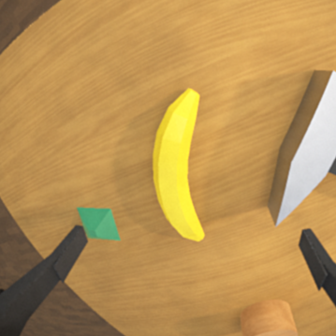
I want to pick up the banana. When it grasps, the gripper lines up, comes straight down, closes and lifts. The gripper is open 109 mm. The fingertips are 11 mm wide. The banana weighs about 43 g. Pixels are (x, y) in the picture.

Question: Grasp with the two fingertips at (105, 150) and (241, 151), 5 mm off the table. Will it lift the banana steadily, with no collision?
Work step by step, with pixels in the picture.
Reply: Way in: clear.
The fingers overlap it by 18 mm from their tips.
Width at the pads: 27 mm
Once gripped, the pads press on it about 5° from head-on.
Weight: about 43 g
Center of mass: (176, 178), 19 mm horizontally from the middle of where it's gripped
The pads can hold that.
Answer: Yes
